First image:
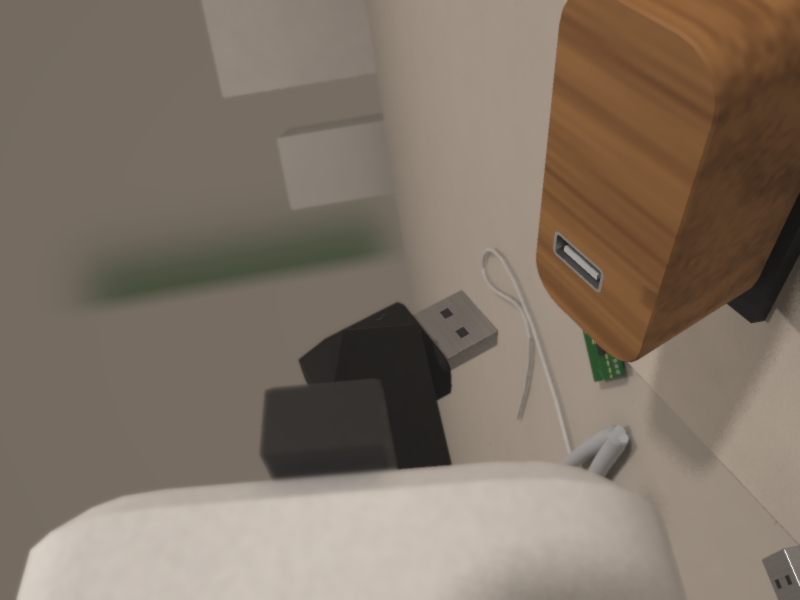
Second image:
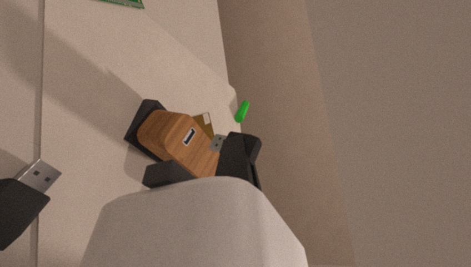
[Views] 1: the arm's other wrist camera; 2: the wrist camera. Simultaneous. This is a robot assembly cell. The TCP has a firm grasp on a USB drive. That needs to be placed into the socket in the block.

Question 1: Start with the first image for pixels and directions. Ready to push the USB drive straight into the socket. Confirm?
Yes. It's lined up and straight, so slide it straight in.
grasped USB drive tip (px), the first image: (480, 316)
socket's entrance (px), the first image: (577, 261)
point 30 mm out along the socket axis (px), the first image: (451, 332)
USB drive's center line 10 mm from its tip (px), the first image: (434, 340)
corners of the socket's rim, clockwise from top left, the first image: (557, 233), (601, 272), (598, 290), (555, 251)
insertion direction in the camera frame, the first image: [0.85, -0.45, 0.28]
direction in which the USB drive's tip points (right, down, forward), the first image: [0.86, -0.44, 0.26]
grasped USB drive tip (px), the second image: (213, 142)
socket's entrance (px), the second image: (189, 136)
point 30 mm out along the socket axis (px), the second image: (220, 144)
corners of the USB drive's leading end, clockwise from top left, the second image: (215, 133), (218, 136), (210, 151), (207, 147)
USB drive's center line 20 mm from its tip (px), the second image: (237, 147)
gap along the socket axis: 23 mm
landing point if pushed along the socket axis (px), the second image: (189, 136)
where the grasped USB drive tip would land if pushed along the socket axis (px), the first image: (577, 261)
